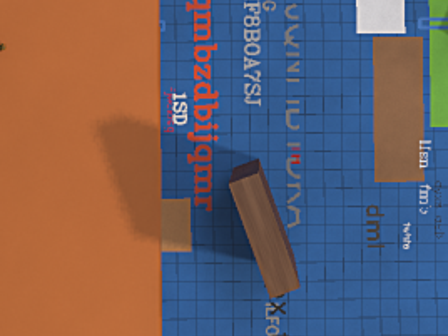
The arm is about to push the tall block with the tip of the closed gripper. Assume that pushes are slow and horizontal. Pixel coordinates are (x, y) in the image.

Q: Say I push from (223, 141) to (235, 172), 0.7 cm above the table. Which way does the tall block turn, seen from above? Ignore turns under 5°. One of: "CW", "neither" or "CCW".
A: neither
